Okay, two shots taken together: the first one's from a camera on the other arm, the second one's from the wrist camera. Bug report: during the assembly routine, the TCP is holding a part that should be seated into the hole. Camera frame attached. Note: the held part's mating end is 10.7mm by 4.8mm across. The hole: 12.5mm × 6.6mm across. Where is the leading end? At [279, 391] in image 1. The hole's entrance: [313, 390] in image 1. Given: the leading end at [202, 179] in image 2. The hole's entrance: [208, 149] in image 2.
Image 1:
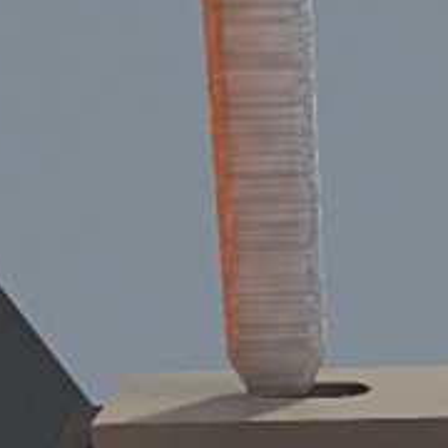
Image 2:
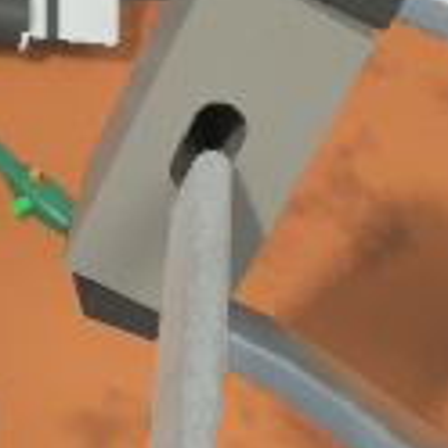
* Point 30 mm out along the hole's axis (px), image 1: [300, 104]
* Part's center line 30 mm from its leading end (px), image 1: [262, 103]
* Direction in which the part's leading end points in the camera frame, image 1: [0.02, 0.94, 0.34]
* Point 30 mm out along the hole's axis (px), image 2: [201, 241]
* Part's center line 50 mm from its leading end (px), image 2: [190, 353]
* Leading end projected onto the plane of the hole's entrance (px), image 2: [202, 179]
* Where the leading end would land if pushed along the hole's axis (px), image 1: [279, 393]

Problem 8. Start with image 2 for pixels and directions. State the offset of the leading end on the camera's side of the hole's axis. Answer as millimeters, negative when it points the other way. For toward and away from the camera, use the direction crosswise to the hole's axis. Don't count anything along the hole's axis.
-3.8

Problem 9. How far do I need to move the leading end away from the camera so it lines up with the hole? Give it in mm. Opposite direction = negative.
-3.8

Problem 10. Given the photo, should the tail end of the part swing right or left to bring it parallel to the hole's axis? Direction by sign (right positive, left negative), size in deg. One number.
0

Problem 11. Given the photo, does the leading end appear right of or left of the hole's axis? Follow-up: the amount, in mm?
Left, 0.4 mm

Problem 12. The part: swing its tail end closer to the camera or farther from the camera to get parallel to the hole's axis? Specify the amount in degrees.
0°

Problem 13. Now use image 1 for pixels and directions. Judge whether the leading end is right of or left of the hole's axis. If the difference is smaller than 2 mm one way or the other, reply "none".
Left

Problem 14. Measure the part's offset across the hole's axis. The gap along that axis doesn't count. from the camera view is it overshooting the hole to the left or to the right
to the left
